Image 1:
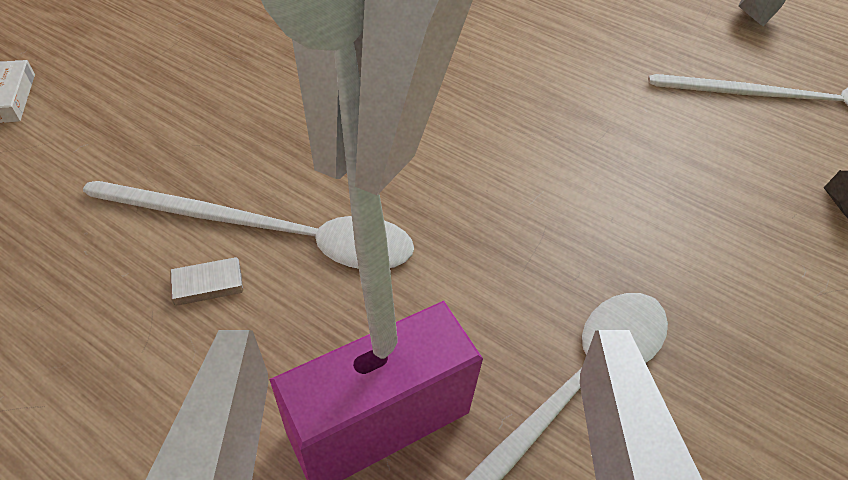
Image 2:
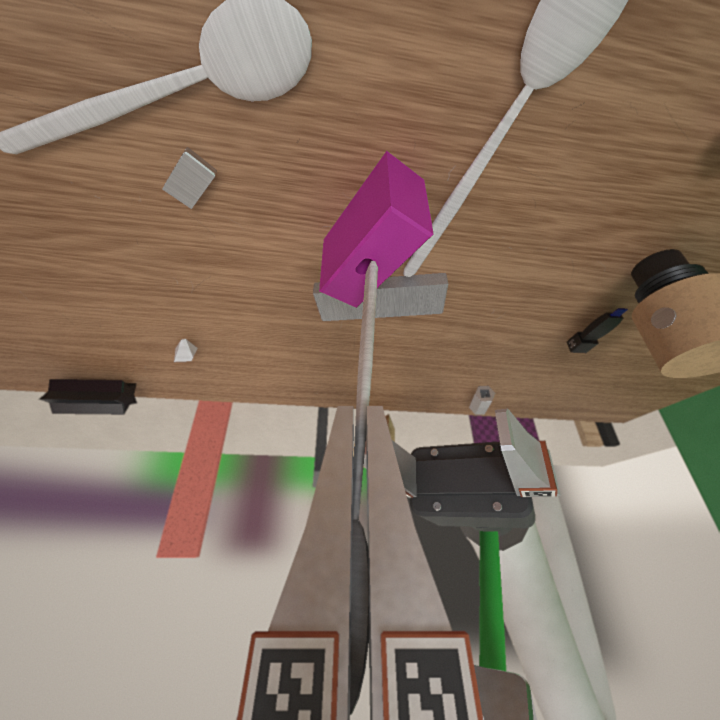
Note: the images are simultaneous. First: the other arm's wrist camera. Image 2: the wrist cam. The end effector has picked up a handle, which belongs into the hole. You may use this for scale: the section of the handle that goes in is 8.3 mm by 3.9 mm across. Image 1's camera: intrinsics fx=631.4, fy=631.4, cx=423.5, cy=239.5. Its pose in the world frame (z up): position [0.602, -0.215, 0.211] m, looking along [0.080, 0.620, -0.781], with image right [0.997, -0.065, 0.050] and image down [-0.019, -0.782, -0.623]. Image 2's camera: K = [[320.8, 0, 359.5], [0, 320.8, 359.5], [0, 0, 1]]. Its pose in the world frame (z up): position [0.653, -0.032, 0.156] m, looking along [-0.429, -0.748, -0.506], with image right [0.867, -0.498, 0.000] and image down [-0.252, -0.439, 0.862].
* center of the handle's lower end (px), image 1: (386, 352)
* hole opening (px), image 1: (370, 361)
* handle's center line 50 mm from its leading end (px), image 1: (371, 247)
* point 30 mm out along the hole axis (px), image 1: (368, 306)
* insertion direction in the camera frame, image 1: [-0.05, 0.62, 0.78]
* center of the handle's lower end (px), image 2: (372, 264)
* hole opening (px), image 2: (364, 266)
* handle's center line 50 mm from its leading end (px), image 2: (365, 360)
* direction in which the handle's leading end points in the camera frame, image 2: [0.07, -0.87, 0.48]
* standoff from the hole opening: 2.5 mm
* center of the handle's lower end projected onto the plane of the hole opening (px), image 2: (372, 260)
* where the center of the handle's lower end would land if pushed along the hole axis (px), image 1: (386, 356)

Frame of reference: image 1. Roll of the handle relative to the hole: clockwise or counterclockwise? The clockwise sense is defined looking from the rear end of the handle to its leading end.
counterclockwise

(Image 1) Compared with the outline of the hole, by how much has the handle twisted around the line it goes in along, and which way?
Anticlockwise, 14°.

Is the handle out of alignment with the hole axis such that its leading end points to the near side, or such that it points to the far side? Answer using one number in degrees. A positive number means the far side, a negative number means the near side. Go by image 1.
-1

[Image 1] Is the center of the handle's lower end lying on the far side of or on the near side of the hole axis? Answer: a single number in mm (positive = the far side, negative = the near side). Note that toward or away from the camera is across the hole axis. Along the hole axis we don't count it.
1.4

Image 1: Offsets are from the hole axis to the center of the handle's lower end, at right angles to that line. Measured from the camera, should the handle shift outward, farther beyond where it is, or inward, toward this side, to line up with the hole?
Inward

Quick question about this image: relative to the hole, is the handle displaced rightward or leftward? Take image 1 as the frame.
It's displaced rightward.

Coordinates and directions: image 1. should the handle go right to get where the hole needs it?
no

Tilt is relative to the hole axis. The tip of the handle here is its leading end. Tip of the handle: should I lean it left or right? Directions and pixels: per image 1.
Left.

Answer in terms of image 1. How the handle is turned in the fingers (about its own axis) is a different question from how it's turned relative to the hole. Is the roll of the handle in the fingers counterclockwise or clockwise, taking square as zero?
clockwise
